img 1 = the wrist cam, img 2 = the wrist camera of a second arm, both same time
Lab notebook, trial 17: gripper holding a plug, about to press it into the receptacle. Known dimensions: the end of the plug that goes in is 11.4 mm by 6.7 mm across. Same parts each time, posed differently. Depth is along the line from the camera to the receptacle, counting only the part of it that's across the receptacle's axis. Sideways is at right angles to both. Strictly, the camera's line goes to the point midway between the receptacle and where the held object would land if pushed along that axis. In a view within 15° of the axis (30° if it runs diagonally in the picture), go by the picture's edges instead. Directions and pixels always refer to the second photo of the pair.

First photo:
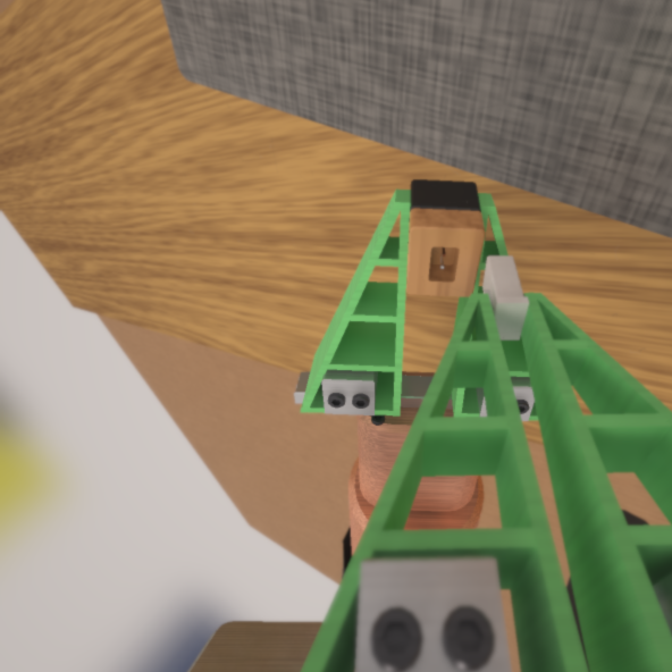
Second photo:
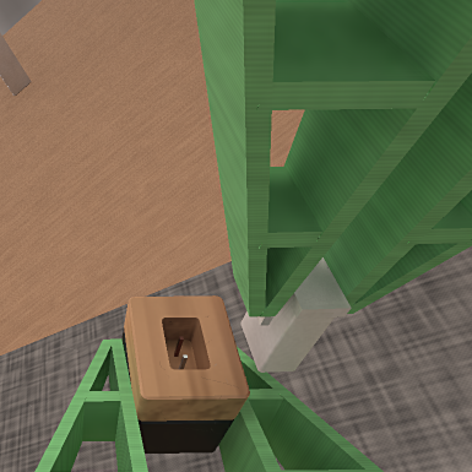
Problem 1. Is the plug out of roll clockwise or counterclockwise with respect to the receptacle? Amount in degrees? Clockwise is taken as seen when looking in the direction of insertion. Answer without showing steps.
3° counterclockwise

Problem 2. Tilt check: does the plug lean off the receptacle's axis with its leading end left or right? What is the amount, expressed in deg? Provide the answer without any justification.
1° left
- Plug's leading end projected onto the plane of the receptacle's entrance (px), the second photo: (266, 347)

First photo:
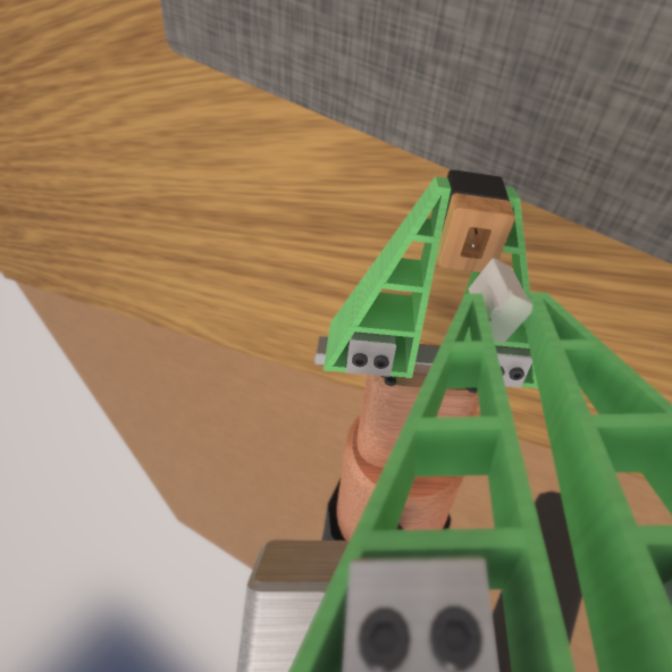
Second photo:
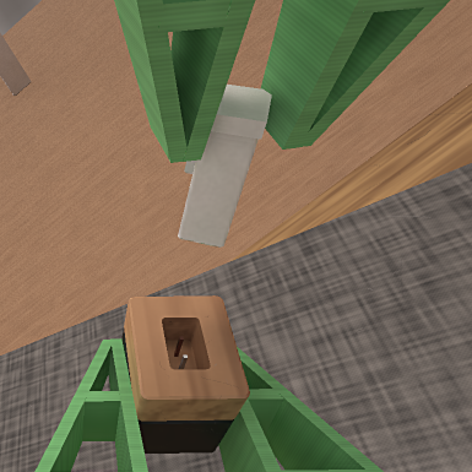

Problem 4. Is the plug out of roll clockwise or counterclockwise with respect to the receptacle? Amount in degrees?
22° clockwise

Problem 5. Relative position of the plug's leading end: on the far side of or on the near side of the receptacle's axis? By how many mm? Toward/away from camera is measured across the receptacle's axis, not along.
5.0 mm to the far side
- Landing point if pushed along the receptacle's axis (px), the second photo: (177, 318)

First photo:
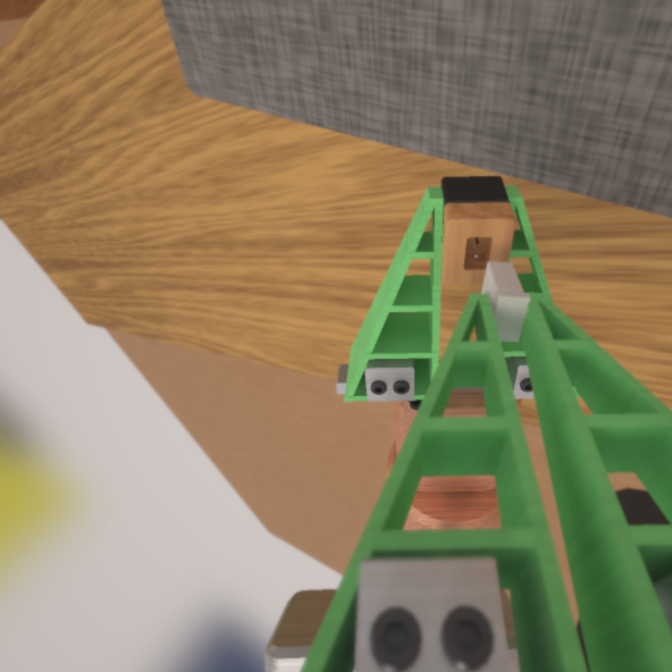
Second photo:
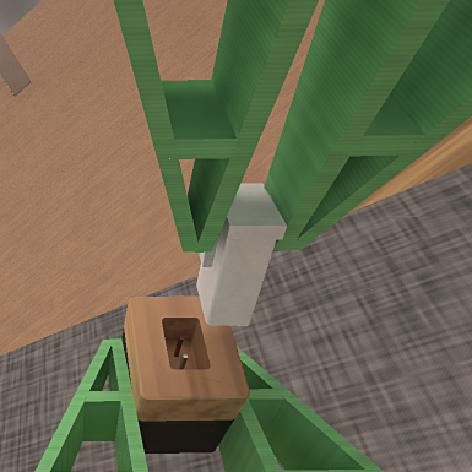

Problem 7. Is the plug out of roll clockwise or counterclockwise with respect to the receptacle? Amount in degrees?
5° clockwise

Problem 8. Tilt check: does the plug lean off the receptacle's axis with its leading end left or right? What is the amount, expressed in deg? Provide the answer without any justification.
6° right
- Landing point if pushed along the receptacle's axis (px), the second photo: (205, 343)

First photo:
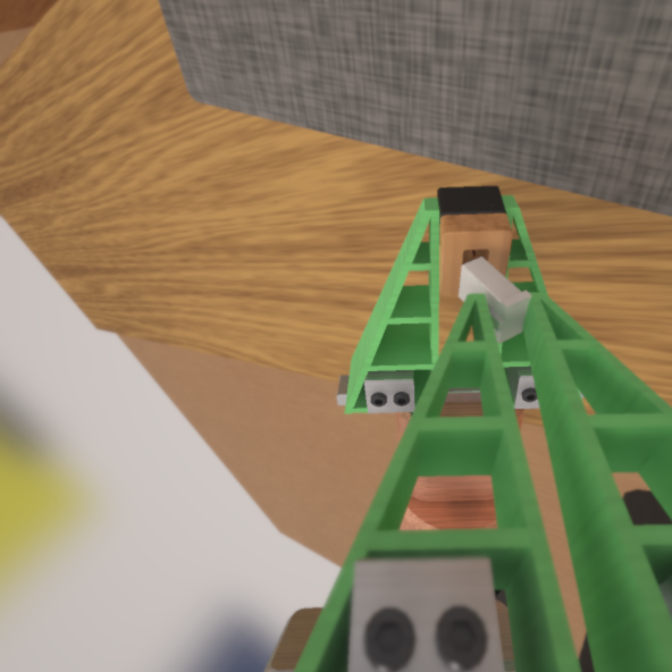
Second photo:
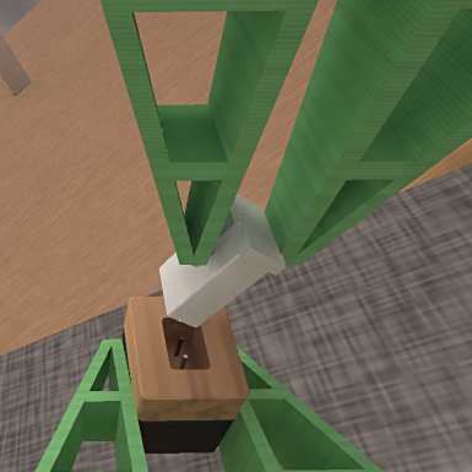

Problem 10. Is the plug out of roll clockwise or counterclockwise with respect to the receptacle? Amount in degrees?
1° clockwise

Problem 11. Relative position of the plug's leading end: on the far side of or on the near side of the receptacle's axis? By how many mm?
2.3 mm to the far side

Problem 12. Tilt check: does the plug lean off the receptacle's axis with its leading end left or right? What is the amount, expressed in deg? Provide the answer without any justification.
28° left
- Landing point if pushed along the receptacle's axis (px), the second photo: (168, 327)

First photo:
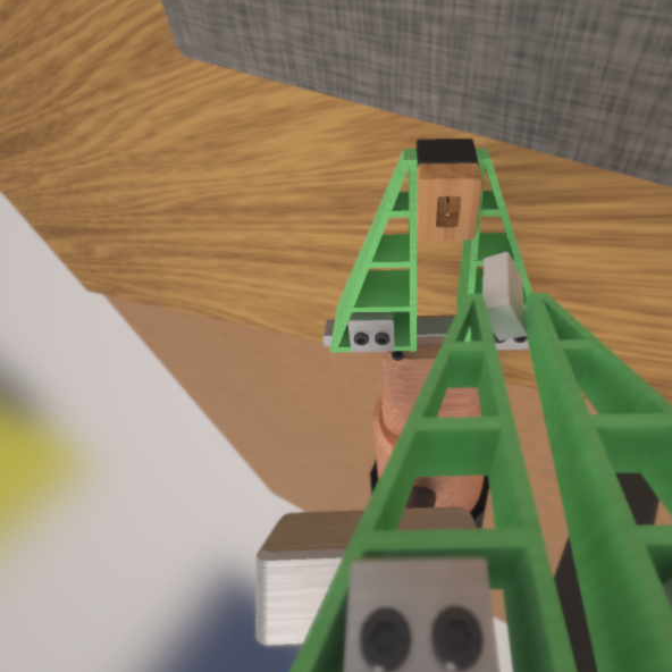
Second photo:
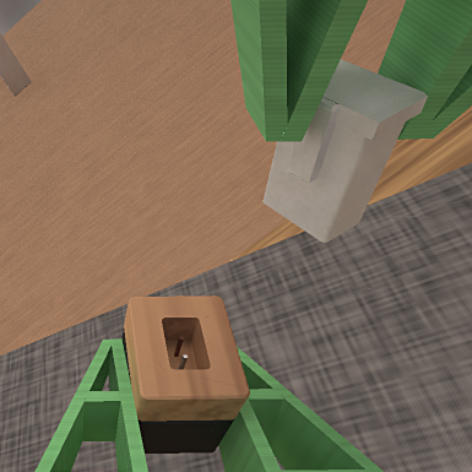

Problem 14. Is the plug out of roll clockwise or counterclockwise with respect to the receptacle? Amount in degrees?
29° counterclockwise

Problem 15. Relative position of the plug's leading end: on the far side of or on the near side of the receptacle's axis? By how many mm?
8.1 mm to the far side

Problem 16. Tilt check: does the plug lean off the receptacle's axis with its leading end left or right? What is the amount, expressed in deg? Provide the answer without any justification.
7° right
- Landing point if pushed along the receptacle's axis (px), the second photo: (248, 330)
